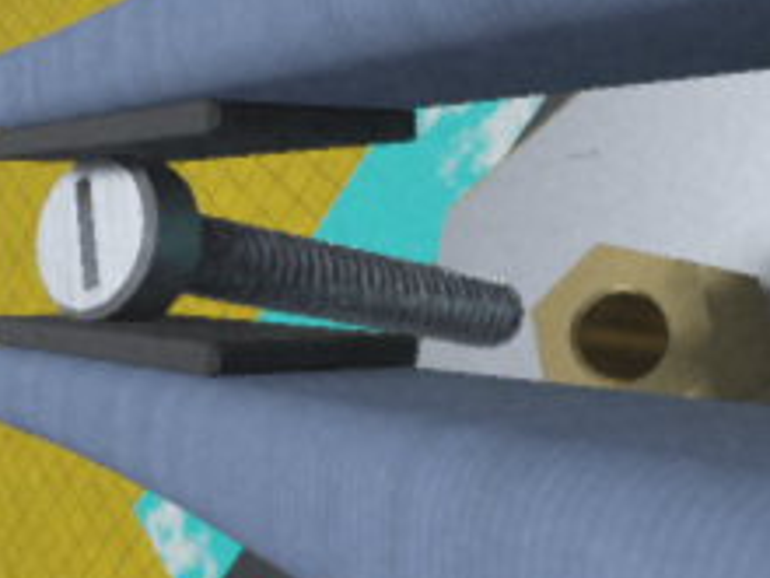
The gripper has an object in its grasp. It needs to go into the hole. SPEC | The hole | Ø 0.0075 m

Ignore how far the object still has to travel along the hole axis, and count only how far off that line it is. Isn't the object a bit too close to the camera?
No

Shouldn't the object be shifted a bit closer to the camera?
Yes

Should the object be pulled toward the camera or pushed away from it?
pulled

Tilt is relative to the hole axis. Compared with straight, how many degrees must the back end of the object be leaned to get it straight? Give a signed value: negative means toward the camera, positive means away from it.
+8°
